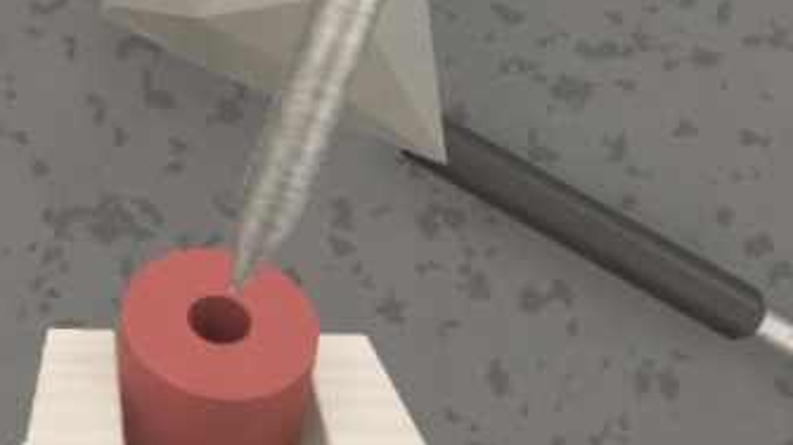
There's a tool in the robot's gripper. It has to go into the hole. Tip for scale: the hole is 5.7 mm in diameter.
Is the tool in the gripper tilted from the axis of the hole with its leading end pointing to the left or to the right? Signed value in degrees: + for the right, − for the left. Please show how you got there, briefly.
Leading end at [235, 290]
20 mm back along its center line: [317, 80]
If it were straight, that would be at [261, 105]
The difference has a component of 54.0 px to the right
At about 13.08 px/mm, that's 54.0 / 13.08 = 4.1 mm
Its tail end leans asin(4.1 / 20) = 12° that way, so its leading end points to the left
Answer: -12
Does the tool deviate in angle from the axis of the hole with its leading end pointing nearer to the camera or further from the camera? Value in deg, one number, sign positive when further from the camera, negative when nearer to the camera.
-19
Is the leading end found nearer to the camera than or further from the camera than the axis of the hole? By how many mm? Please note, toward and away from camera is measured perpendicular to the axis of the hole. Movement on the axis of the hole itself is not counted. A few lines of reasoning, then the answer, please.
Leading end at [235, 290], hole at [219, 319]
Gap along the axis ≈ 7.3 mm
Pushed straight in, it lands at [226, 350]
Its miss has a component of 28.6 px nearer to the camera
Scale that way ≈ 8.59 px/mm
Offset = 28.6 / 8.59 = 3.3 mm
Answer: nearer, 3.3 mm
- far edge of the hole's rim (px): [222, 296]
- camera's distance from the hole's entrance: 12.3 cm
